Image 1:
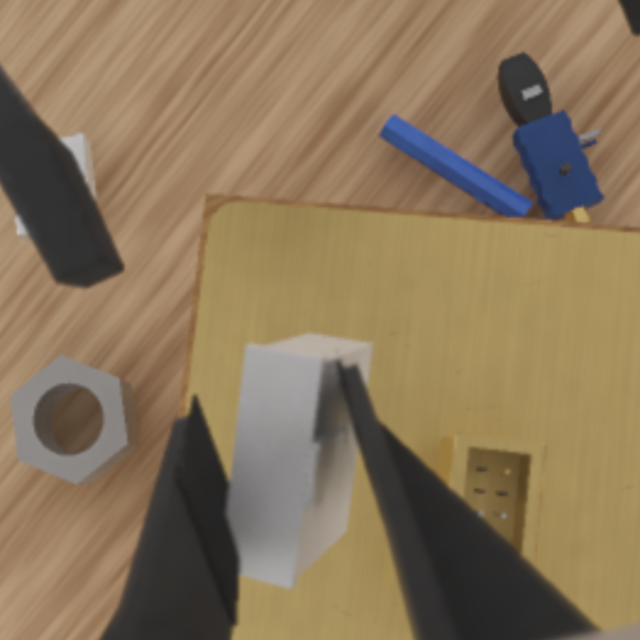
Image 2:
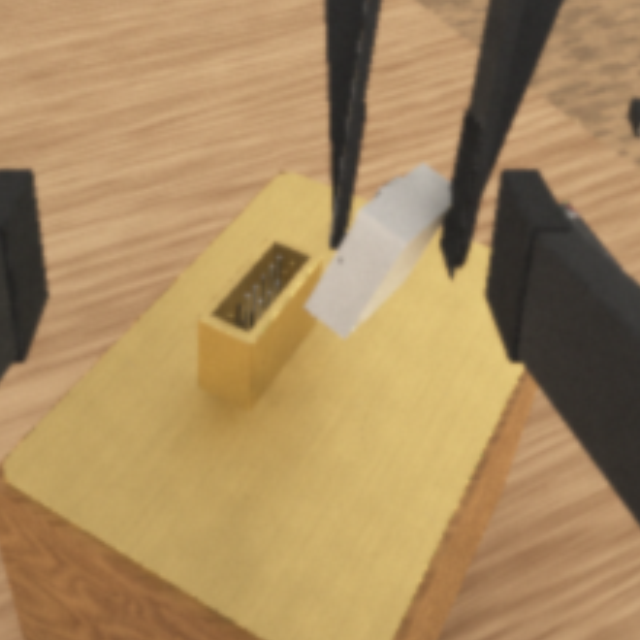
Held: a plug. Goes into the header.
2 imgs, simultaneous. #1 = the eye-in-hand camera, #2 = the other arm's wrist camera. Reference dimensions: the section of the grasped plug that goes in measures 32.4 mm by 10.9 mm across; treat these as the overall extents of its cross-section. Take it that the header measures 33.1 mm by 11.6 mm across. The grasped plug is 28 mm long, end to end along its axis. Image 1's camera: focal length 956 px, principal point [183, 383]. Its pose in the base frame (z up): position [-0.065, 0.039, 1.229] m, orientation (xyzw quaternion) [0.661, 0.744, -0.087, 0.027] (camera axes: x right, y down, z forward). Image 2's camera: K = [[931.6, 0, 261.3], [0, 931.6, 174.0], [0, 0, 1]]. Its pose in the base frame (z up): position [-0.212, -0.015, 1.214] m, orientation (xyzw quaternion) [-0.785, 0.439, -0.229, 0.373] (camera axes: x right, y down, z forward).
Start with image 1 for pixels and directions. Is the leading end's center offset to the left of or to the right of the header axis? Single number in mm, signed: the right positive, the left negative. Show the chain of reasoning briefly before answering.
Leading end at [328, 432], header at [491, 537]
Gap along the axis ≈ 26.7 mm
Pushed straight in, it lands at [329, 438]
Its miss has a component of 159.8 px to the left
Scale that way ≈ 5.31 px/mm
Offset = 159.8 / 5.31 = 30.1 mm
Final answer: -30.1
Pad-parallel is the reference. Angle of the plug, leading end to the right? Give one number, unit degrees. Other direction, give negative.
17
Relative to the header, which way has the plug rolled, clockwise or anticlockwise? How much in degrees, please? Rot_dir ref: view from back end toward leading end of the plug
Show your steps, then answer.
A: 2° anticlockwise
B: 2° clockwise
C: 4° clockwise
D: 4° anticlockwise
Across its leading end, its midline runs from [316, 523] to [341, 338]
Matched to the header, that would run from [321, 524] to [335, 337]
So it's rolled about 4° clockwise
Final answer: C
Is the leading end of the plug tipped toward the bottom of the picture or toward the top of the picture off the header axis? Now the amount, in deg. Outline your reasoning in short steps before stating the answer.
Leading end at [328, 432]
20 mm back along its center line: [288, 456]
If it were straight, that would be at [327, 426]
The difference has a component of 29.4 px toward the bottom of the picture
At about 6.71 px/mm, that's 29.4 / 6.71 = 4.4 mm
Its back end leans asin(4.4 / 20) = 13° that way, so its leading end points toward the top of the picture
Final answer: Up, 13°
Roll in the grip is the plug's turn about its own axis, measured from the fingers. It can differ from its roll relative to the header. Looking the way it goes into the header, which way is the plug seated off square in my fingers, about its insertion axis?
Clockwise
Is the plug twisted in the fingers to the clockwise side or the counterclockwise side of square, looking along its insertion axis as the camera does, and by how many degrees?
the clockwise side, 26 degrees
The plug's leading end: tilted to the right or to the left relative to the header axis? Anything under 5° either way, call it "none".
Right
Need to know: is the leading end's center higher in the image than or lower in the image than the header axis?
Higher
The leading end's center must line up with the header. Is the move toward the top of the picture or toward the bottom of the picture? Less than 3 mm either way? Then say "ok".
Down
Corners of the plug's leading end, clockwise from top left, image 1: [310, 333], [373, 343], [346, 531], [286, 516]
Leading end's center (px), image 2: [356, 294]
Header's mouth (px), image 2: [262, 284]
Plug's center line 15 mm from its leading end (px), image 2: [387, 245]
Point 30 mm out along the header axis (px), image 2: [266, 197]
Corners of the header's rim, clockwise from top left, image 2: [274, 241], [311, 256], [248, 333], [209, 314]
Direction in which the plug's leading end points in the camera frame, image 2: [-0.39, 0.77, 0.50]
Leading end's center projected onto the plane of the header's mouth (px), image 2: [345, 372]
